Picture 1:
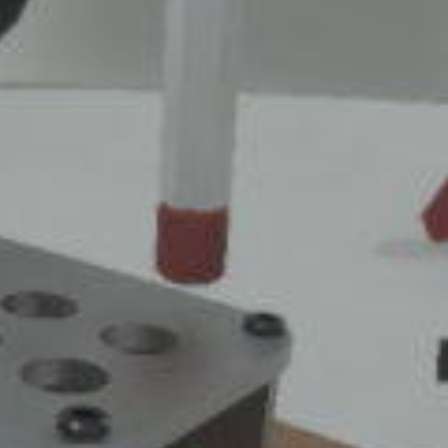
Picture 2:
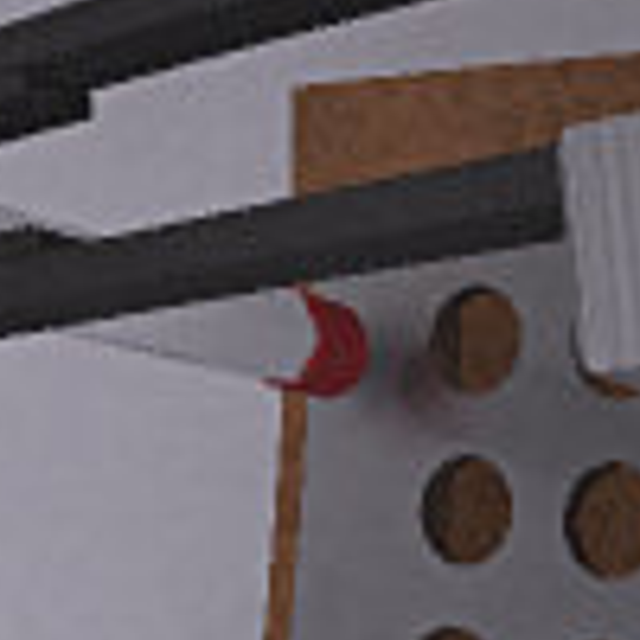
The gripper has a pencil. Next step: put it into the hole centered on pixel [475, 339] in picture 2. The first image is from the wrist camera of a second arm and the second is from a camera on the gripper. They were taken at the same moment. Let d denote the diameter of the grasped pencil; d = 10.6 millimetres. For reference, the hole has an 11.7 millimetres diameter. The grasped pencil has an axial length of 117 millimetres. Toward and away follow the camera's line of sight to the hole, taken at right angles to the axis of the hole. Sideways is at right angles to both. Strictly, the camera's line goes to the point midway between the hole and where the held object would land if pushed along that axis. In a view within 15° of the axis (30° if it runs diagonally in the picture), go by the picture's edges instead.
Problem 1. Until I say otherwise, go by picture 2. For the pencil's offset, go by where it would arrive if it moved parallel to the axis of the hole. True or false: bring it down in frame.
False
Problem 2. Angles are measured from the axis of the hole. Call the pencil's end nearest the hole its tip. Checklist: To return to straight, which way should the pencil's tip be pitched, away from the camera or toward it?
The tip should be pitched 2° toward the camera.
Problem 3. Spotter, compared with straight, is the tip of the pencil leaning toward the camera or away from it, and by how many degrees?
Away from the camera, 2°
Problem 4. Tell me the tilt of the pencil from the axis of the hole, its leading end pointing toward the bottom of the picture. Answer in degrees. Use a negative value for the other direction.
-1
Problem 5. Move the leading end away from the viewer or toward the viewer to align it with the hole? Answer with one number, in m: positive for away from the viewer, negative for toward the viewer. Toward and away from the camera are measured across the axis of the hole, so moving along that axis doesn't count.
-0.014
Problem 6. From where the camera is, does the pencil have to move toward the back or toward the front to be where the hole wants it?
front
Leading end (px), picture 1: x=189, y=276
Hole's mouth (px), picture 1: x=141, y=338
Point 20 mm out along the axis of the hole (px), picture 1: x=154, y=201
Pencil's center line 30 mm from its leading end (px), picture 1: x=201, y=77
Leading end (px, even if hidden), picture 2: x=332, y=351
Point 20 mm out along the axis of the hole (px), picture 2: x=382, y=304
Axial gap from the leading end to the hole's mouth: 0.005 m
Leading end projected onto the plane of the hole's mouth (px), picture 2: x=355, y=359
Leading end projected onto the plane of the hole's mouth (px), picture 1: x=186, y=307
